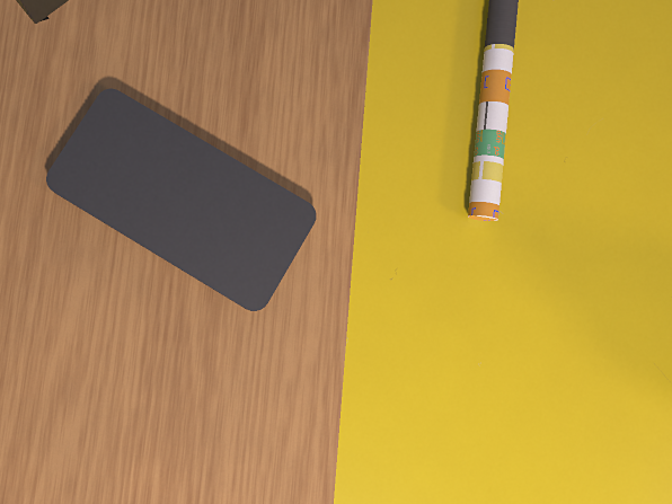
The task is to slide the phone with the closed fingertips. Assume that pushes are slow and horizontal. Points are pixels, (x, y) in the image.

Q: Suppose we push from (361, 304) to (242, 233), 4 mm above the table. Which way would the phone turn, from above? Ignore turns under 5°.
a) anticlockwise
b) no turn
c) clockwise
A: b

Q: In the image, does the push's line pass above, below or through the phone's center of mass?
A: Through it

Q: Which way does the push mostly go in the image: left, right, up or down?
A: left
